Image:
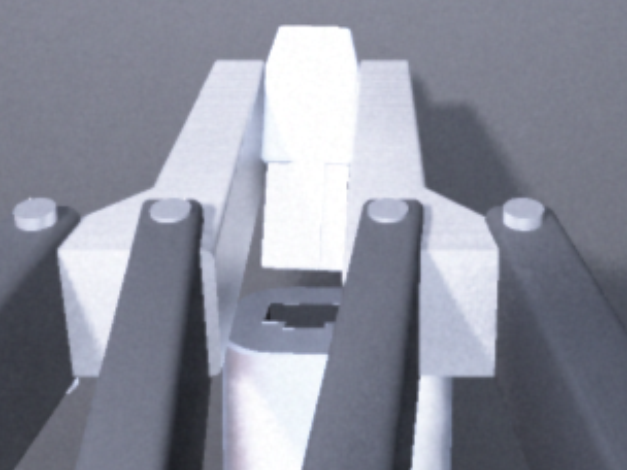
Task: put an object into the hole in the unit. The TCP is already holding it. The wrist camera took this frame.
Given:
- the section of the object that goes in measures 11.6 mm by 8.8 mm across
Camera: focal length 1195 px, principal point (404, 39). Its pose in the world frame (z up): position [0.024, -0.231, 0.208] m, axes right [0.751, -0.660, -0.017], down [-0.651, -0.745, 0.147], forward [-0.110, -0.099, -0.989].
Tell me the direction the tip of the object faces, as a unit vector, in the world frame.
[-0.64, -0.68, 0.36]
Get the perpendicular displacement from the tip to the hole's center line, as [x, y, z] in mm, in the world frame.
[0.2, -0.2, -3.6]
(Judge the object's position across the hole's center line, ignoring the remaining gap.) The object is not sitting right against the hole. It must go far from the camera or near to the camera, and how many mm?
Far from the camera, by 3.6 mm.
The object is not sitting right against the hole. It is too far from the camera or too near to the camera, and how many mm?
Too near to the camera, by 3.6 mm.
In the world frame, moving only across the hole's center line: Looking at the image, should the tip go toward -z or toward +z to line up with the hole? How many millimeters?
3.6 mm -z
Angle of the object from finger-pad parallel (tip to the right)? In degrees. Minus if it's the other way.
-2.1
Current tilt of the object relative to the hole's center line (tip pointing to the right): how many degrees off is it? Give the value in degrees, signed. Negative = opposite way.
-2.9
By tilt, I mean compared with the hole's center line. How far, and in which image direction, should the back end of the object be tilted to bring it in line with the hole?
2.9° to the left
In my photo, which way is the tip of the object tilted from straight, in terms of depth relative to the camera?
Toward the camera
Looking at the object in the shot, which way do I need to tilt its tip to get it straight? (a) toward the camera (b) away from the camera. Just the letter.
b
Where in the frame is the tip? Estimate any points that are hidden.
(303, 269)
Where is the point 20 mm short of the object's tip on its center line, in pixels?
(311, 132)
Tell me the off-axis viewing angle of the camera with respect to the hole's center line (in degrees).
68.6
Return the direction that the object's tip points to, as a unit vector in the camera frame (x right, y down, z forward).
[-0.04, 0.98, -0.22]
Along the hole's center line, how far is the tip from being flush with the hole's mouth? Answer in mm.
8.1 mm
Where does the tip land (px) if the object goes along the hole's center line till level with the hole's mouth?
(303, 322)
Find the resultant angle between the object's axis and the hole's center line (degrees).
21.1
